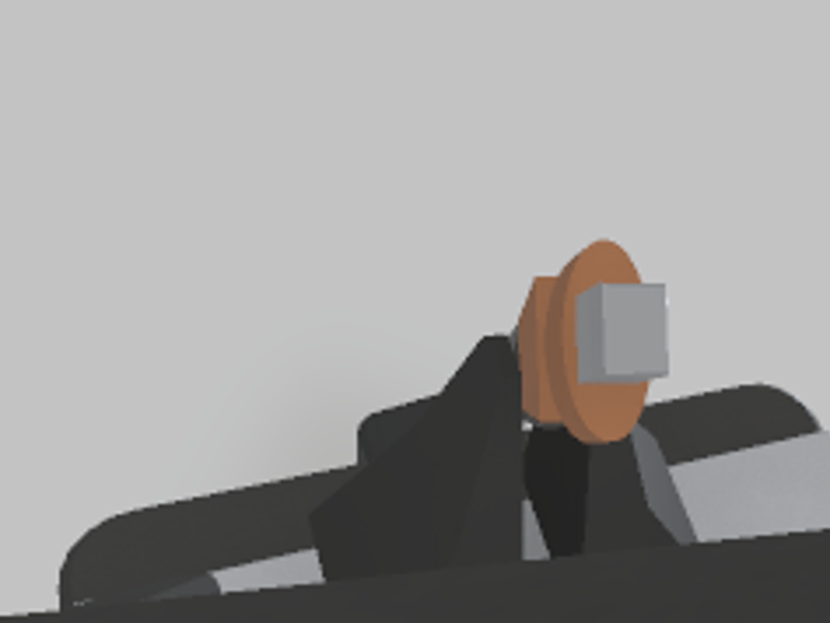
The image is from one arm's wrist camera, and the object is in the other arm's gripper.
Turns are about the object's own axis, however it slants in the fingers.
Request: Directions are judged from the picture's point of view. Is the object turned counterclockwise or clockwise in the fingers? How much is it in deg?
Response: clockwise, 10°
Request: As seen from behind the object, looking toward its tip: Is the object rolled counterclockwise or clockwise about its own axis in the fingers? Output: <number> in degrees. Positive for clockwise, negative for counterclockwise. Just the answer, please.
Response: -10
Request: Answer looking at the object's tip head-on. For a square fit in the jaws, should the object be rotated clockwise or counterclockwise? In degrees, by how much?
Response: counterclockwise, 10°
